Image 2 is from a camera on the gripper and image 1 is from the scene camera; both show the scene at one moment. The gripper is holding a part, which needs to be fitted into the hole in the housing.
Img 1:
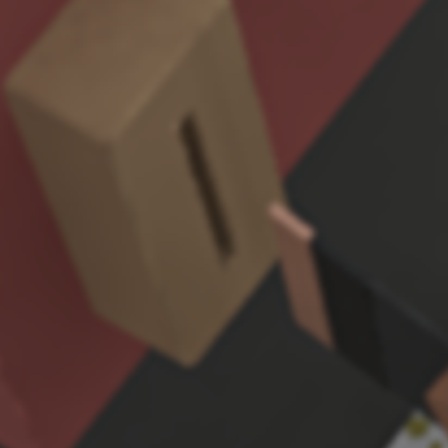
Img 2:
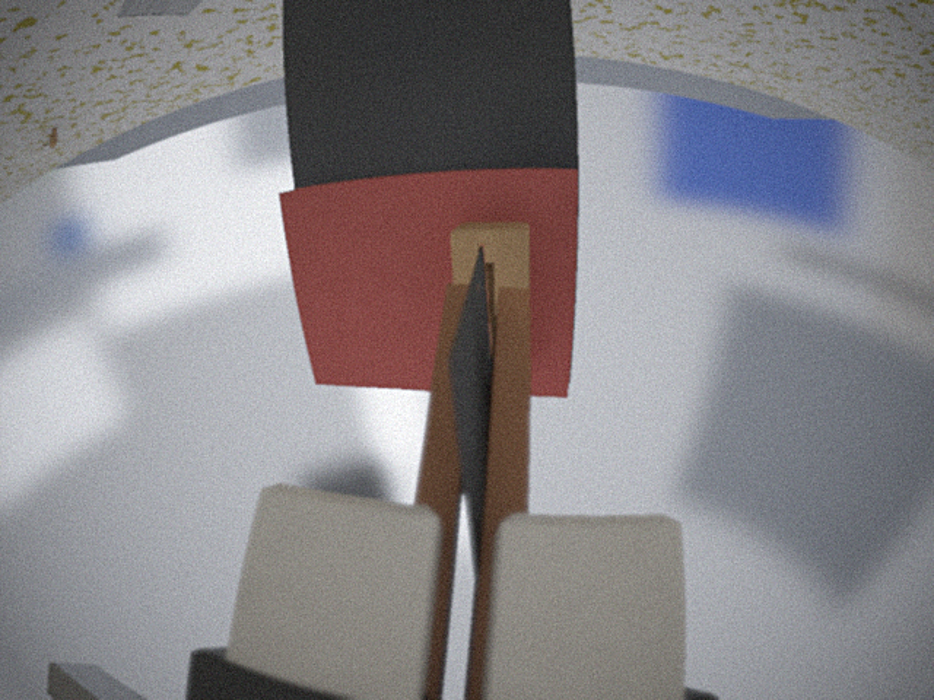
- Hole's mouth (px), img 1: (209, 193)
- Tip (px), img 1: (286, 264)
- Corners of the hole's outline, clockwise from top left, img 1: (192, 111), (237, 254), (225, 269), (179, 127)
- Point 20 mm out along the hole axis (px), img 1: (416, 309)
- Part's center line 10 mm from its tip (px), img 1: (380, 336)
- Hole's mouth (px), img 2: (491, 312)
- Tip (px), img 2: (486, 297)
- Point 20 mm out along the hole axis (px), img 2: (477, 355)
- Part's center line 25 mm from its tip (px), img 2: (482, 342)
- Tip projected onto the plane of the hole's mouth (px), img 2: (489, 287)
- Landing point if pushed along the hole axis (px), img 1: (222, 228)
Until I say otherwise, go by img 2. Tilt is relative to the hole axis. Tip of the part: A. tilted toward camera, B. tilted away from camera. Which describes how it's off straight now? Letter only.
B
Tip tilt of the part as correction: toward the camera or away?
As correction, the tip should be tilted 6.5° toward the camera.
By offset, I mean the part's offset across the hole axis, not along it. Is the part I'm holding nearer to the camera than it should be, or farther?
It's nearer than it should be.
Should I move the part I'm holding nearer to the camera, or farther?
I should move it farther.
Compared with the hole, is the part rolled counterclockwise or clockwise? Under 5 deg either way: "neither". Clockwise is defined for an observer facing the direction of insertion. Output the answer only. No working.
neither
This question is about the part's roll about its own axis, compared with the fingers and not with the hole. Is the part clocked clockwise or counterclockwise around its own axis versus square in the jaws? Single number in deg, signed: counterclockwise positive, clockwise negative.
7.9
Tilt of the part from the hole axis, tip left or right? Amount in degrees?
4.2 deg left
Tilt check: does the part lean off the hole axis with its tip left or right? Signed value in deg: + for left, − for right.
4.2
